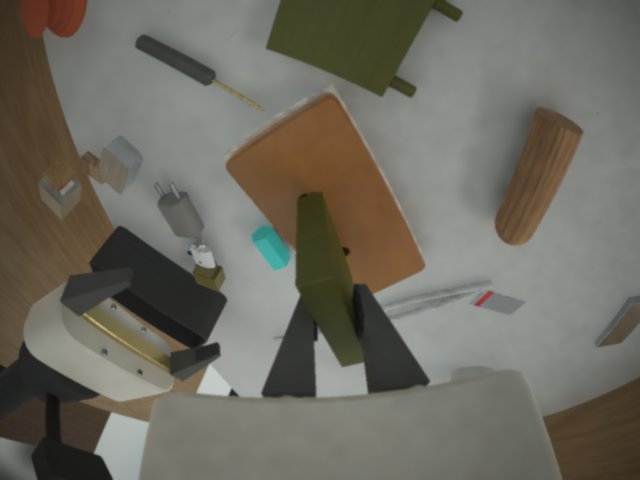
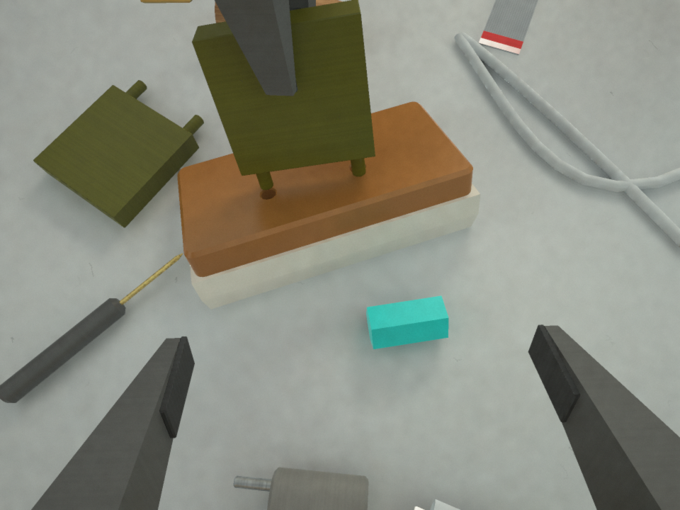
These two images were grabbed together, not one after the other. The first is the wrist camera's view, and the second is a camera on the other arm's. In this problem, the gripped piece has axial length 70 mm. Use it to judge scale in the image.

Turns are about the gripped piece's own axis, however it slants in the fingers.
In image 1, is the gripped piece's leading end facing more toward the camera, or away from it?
Away

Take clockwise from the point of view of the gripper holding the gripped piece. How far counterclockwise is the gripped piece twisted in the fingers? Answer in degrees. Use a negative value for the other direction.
18
